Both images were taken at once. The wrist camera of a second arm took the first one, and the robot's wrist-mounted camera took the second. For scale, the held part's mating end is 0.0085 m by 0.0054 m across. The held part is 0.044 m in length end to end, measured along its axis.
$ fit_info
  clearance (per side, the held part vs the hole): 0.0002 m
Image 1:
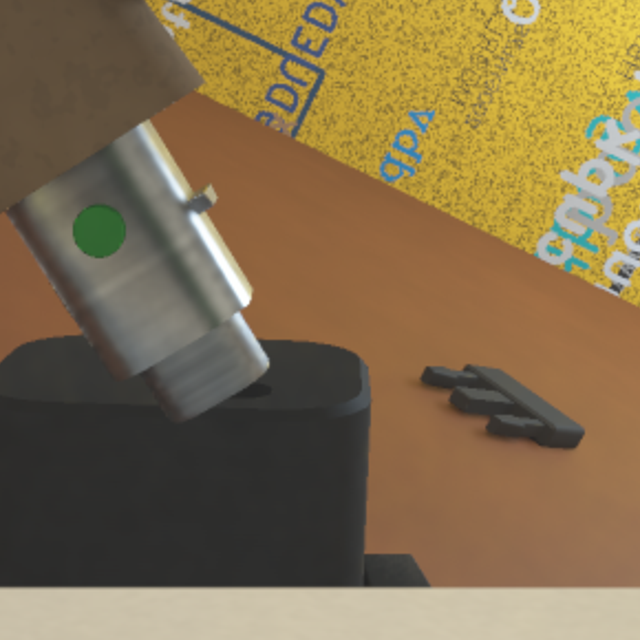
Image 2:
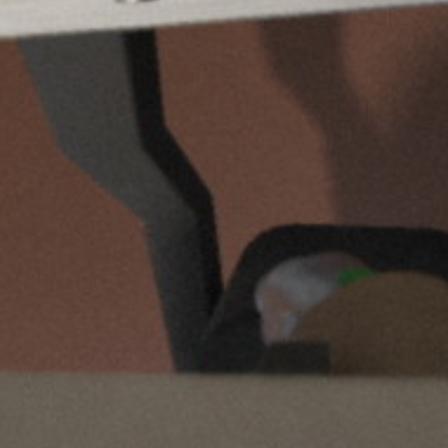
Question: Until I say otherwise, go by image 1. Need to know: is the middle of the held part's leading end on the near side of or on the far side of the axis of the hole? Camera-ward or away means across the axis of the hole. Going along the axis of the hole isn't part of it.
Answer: near side

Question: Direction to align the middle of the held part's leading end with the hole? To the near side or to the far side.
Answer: far side

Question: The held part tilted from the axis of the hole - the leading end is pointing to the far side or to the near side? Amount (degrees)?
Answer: near side, 1°

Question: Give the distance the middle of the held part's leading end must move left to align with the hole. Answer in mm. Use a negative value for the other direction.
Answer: +0.2

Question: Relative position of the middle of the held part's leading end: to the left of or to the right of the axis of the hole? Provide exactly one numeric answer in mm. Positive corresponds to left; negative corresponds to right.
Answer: -0.2

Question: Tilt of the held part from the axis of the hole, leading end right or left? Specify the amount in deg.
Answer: right, 32°

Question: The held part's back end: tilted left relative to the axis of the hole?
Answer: yes

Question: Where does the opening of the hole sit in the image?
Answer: [218, 389]

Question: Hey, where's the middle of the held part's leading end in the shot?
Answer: [221, 393]

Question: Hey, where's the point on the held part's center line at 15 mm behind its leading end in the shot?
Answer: [109, 215]

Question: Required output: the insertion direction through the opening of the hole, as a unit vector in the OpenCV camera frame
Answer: [0.00, 0.96, 0.27]

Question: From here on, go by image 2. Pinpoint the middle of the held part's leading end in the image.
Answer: [291, 289]

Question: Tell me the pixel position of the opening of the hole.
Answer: [303, 370]

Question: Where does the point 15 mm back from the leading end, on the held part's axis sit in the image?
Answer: [358, 335]

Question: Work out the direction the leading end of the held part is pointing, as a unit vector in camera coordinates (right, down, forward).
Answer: [-0.53, -0.20, 0.82]

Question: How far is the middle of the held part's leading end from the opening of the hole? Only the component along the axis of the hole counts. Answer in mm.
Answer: 2.3 mm

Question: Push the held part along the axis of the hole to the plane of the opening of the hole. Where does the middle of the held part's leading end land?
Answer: [294, 281]

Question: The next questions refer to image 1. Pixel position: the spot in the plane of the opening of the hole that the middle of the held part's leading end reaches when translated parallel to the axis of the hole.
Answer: [220, 424]

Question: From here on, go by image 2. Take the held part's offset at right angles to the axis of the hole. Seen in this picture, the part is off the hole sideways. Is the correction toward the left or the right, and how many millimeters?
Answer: Toward the right, 3.7 mm

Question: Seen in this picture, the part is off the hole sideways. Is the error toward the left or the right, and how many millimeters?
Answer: Toward the left, 3.7 mm
